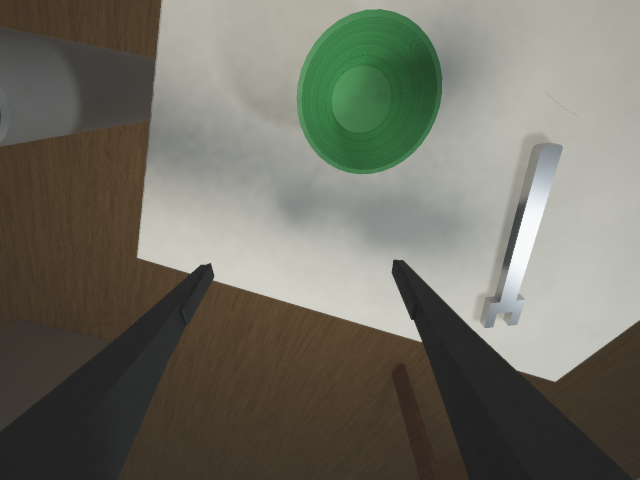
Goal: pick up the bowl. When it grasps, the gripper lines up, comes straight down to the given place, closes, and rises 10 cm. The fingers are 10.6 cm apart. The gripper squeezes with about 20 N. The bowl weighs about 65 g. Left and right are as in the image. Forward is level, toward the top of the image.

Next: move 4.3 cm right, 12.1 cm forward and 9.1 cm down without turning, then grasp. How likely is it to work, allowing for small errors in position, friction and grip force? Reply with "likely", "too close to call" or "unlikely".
unlikely

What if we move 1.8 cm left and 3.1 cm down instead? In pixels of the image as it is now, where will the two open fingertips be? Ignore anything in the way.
[202, 243] and [354, 240]

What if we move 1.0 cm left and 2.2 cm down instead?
[208, 250] and [368, 247]

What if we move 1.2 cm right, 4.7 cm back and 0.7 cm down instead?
[246, 317] and [397, 314]

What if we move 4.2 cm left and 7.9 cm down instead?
[195, 215] and [320, 212]

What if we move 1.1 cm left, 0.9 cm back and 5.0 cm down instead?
[222, 241] and [359, 238]

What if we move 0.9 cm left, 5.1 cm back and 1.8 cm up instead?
[204, 353] and [373, 349]

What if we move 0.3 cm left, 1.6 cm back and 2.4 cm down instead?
[225, 268] and [377, 265]
